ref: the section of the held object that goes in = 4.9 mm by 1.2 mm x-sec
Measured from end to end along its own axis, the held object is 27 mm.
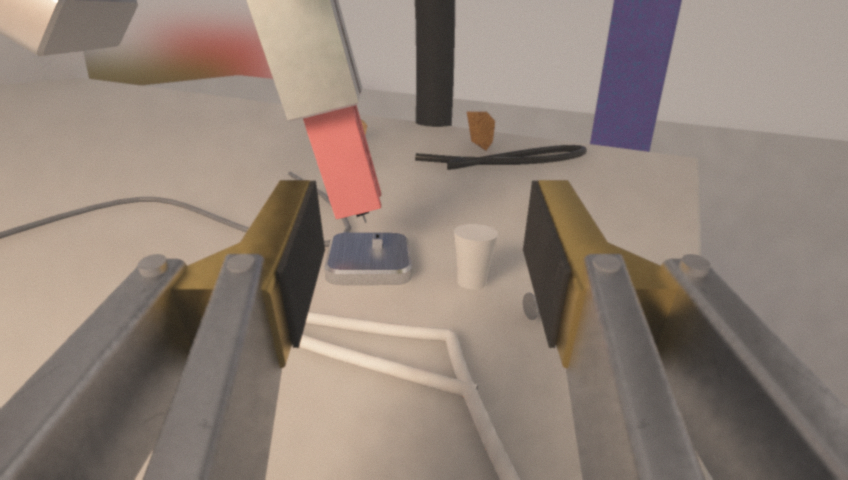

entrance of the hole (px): (377, 236)
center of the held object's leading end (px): (365, 221)
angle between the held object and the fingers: 5°
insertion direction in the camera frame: [-0.04, 0.92, 0.40]
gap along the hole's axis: 7.9 mm
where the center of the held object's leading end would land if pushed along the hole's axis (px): (365, 236)
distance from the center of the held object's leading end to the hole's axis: 6.1 mm
